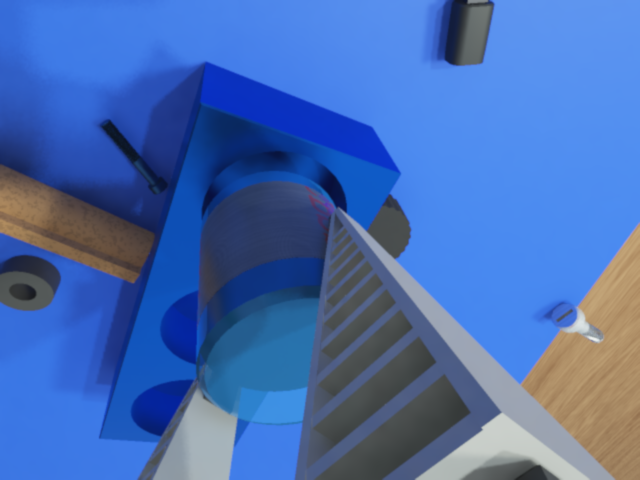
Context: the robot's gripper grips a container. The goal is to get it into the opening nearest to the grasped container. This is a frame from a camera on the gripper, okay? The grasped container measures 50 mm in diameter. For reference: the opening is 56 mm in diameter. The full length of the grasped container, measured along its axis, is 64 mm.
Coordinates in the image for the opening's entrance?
x=276, y=217
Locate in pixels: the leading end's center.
x=271, y=231
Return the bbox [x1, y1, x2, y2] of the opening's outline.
[202, 151, 346, 271]
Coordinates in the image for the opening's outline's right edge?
x=347, y=207
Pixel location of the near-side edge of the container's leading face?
x=262, y=174
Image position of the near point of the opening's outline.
x=267, y=151
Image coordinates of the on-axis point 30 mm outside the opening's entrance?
x=283, y=268
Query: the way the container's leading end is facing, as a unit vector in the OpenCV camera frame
[-0.20, -0.55, 0.81]
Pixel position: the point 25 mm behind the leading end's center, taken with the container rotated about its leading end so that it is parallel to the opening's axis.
x=277, y=277
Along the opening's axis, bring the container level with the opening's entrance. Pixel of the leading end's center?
x=269, y=215
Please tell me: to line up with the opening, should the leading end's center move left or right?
Right
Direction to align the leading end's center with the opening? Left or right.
Right
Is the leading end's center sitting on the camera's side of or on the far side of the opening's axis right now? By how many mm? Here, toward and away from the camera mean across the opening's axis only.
Camera's side, 1.3 mm
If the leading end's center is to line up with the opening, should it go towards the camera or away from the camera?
Away
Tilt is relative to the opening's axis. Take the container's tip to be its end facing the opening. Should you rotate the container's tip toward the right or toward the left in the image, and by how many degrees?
Toward the right, 2°
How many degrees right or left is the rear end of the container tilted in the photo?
2° right.
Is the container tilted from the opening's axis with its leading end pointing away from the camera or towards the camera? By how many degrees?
Away, 4 deg
